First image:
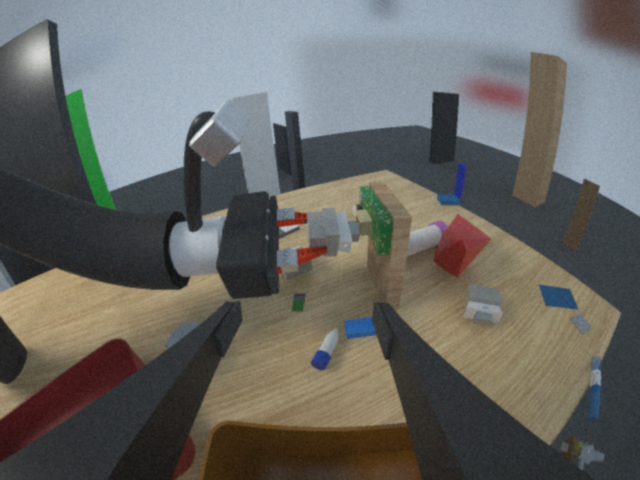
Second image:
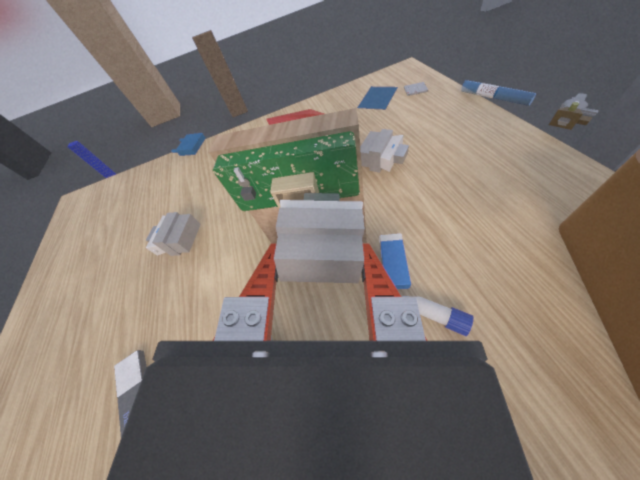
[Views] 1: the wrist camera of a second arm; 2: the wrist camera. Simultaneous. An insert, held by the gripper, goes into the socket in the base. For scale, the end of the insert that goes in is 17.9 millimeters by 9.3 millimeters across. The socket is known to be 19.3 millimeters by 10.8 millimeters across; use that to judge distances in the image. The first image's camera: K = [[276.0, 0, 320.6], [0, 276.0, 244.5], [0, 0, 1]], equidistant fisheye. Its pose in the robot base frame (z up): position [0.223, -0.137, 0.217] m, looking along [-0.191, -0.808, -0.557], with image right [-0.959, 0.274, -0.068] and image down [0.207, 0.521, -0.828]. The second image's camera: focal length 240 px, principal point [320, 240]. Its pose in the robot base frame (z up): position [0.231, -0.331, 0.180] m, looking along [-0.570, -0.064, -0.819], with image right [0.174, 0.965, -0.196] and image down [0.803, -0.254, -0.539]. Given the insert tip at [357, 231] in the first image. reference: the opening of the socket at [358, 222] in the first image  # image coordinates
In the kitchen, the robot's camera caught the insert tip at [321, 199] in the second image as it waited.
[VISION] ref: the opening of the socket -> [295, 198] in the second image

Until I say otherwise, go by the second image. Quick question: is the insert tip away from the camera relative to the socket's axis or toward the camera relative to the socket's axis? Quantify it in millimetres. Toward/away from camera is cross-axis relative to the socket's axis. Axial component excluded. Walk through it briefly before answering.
The second image: tip at [321, 199], socket at [295, 198]
The first image: tip at [357, 231], socket at [358, 222]
Let g be the gap along the axis, d the offset away from the second image's camera, and s the offset to the right in the second image
s ≈ 14.1 mm
In the second image it looks -0.8 mm out along the axis: 0.73 g + 0.68 d - 0.05 s = -0.8
In the first image it looks 1.0 mm out along the axis: 0.98 g + 0.13 d - 0.13 s = 1.0
Solving: g = 3.4 mm, d = -3.8 mm
Answer: 3.8 mm toward
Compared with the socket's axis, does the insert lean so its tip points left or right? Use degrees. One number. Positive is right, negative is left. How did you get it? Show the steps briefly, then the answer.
Tip at [321, 199]
30 mm back along its center line: [320, 244]
If it were straight, that would be at [321, 248]
The difference has a component of 2.4 px left
At about 2.19 px/mm, that's 2.4 / 2.19 = 1.1 mm
Its tail end leans asin(1.1 / 30) = 2° that way, so its tip points right
Answer: 2
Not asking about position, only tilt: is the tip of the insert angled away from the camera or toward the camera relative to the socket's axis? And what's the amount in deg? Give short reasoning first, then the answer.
Tip at [321, 199]
30 mm back along its center line: [320, 244]
If it were straight, that would be at [321, 248]
The difference has a component of 3.4 px toward the camera
At about 1.16 px/mm, that's 3.4 / 1.16 = 2.9 mm
Its tail end leans asin(2.9 / 30) = 6° that way, so its tip points away from the camera
Answer: 6° away
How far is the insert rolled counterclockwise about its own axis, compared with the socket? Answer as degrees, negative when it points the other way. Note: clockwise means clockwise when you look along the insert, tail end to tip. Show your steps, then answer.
Across its tip, its midline runs from [305, 199] to [337, 200]
Matched to the socket, that would run from [306, 201] to [337, 197]
So it's rolled about 11° clockwise
Answer: -11
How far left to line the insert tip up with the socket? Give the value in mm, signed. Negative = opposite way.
14.1
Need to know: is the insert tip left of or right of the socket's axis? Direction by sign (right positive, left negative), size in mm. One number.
14.1
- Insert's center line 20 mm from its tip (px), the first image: [335, 231]
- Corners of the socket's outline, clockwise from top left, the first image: [355, 213], [360, 222], [360, 233], [355, 222]
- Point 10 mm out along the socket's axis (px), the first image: [347, 224]
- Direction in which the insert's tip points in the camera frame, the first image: [1.00, -0.02, 0.09]
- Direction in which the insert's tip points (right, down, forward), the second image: [0.03, -0.78, 0.63]
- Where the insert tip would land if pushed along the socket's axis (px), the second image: [321, 195]
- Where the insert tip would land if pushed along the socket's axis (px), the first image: [361, 230]
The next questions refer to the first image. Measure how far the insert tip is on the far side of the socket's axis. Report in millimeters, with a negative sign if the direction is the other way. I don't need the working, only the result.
-12.6
